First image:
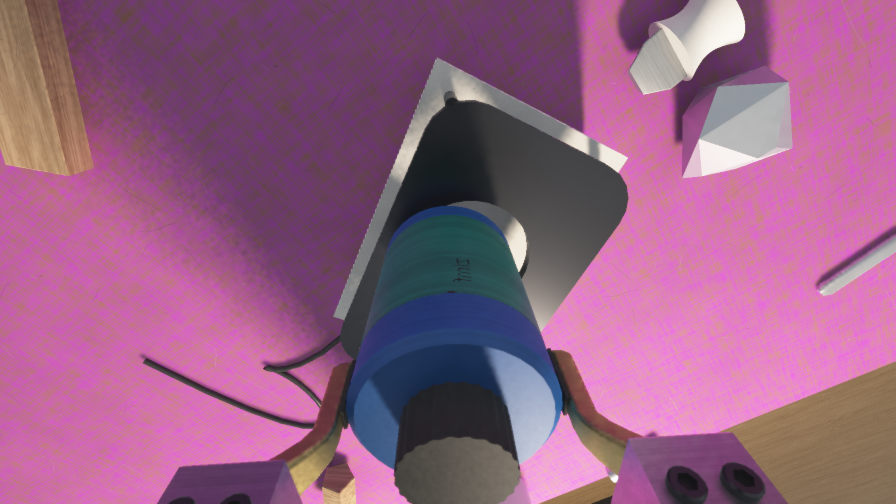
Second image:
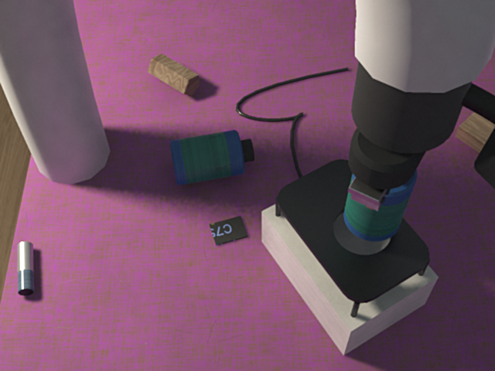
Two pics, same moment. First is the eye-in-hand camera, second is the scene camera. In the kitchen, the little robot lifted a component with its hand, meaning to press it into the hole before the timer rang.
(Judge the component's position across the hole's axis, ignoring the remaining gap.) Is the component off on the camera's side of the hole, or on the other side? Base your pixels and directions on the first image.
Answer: the camera's side
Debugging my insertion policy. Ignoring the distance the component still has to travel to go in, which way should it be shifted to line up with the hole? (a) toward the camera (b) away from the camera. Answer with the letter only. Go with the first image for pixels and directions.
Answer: b
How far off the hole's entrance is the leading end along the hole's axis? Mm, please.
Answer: 8.1 mm
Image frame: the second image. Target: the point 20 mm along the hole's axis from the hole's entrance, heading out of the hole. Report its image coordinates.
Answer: (365, 216)
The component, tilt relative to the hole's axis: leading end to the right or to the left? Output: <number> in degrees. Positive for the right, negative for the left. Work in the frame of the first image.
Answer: 0
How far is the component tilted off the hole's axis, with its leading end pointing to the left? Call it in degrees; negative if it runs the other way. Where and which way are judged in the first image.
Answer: 0
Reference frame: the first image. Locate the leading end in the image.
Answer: (448, 262)
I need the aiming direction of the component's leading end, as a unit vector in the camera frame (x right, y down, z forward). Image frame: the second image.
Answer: [0.00, 0.57, 0.83]
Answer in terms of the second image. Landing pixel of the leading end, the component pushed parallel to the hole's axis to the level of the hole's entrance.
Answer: (370, 223)
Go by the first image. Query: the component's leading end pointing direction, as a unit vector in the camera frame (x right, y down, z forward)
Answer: [-0.02, -0.46, 0.89]
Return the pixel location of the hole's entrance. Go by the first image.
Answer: (469, 258)
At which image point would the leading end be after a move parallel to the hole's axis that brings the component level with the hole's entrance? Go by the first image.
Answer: (447, 252)
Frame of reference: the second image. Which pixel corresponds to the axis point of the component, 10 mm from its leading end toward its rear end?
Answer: (373, 211)
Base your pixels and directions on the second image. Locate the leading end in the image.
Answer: (371, 218)
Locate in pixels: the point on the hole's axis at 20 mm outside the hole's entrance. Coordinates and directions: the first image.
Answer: (473, 286)
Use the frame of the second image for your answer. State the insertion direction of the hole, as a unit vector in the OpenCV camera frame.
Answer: [0.01, 0.56, 0.83]
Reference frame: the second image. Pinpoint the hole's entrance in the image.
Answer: (362, 229)
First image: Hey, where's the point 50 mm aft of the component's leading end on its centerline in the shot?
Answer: (452, 357)
